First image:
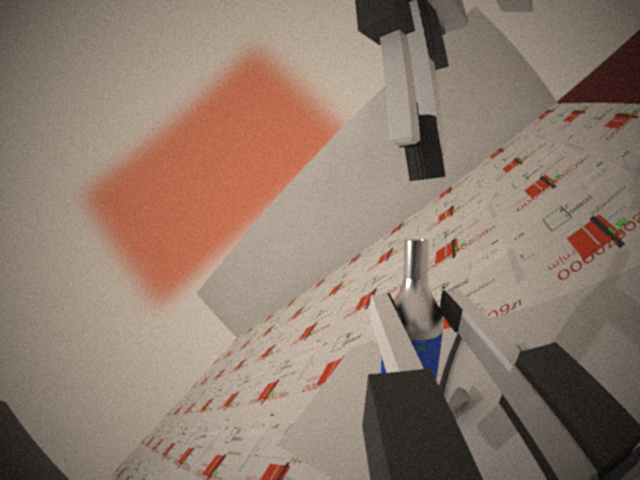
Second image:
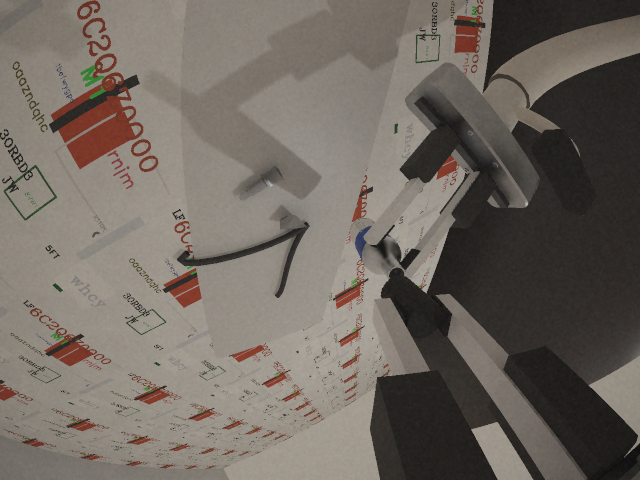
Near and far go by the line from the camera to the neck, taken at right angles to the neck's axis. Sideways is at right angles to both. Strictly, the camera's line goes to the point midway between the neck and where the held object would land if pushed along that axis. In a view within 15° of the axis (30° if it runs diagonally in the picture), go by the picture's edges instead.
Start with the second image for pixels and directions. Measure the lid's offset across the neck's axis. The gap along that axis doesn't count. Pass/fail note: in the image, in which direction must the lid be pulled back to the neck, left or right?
Right
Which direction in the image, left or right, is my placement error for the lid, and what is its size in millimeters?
Left, 8.6 mm
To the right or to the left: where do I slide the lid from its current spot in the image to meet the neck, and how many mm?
To the right, 8.6 mm
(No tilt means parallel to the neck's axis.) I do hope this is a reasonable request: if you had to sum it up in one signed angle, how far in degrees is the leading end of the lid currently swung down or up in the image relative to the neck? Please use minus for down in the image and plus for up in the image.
+2°
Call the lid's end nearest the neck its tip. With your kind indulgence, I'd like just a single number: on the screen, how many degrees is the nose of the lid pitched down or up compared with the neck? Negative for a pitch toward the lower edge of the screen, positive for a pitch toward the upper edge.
+2°
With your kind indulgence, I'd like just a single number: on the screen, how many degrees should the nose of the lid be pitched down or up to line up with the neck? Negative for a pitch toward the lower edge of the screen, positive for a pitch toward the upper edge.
-2°
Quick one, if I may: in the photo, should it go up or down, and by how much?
Down, 2.4 mm
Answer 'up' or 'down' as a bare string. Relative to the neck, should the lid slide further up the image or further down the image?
down
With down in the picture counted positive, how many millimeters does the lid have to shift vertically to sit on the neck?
2.4 mm
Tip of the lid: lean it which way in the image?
Right
